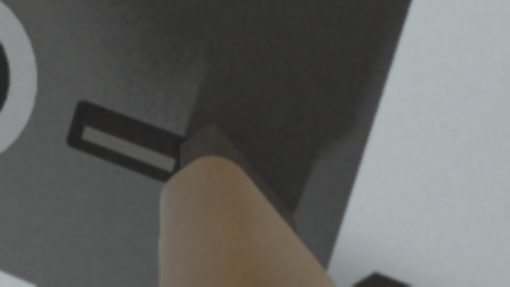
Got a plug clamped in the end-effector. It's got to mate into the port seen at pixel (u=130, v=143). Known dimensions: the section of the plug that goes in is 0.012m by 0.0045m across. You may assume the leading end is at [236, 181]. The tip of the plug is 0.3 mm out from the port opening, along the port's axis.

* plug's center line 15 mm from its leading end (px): [251, 266]
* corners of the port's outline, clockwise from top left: [78, 97], [199, 142], [184, 190], [64, 145]
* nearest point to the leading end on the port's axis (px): [130, 144]
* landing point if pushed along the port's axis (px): [235, 180]
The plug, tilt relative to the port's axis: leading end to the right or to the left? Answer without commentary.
right
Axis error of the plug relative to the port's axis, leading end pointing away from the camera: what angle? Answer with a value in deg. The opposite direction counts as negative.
-1.2
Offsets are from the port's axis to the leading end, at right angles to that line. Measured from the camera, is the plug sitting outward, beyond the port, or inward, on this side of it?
Outward
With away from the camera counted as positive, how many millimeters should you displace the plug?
-4.4 mm
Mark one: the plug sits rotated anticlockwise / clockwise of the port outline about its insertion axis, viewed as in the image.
clockwise
